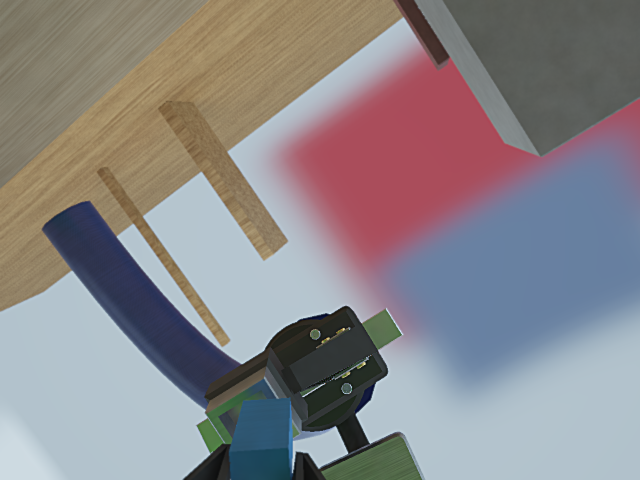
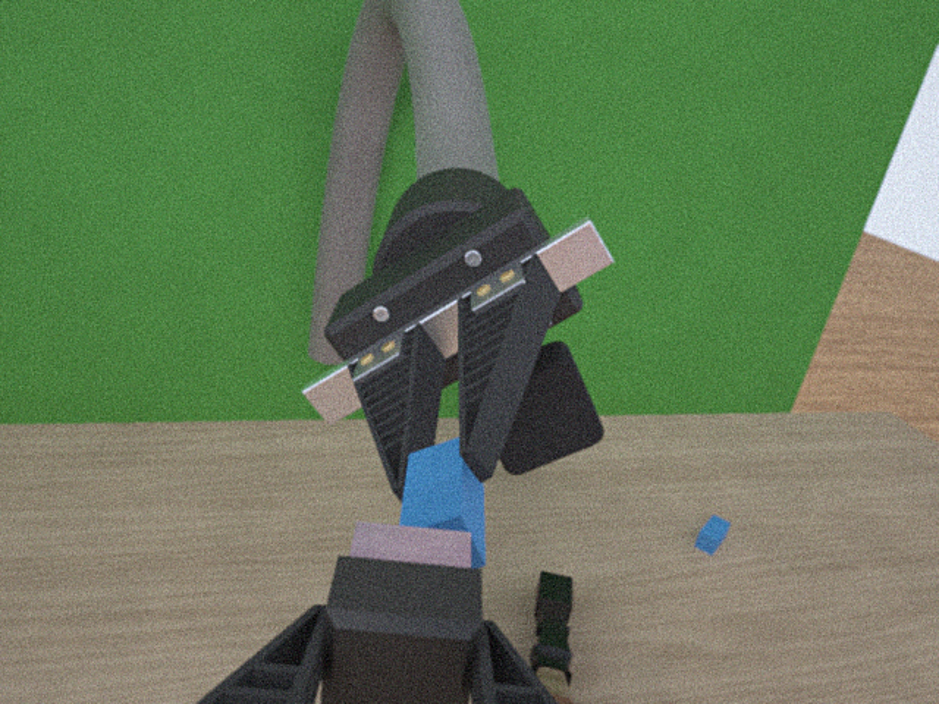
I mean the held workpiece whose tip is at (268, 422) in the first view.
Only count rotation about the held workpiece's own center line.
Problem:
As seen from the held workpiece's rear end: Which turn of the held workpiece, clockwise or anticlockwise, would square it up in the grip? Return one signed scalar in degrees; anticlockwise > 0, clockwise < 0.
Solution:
-10.6

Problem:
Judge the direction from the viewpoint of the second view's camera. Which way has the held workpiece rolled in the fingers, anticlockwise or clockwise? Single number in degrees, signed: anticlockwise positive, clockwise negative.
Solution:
-10.6
